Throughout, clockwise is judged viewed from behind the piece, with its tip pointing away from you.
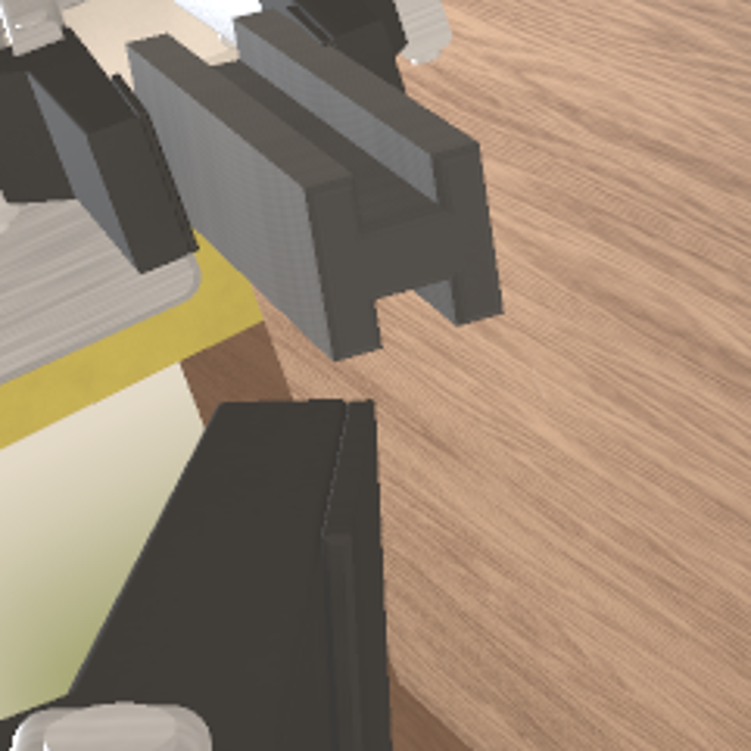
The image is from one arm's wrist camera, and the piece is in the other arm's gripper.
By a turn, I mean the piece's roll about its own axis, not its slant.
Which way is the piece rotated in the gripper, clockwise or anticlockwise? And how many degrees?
Anticlockwise, 9°

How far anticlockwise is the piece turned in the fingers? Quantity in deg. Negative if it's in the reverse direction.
9
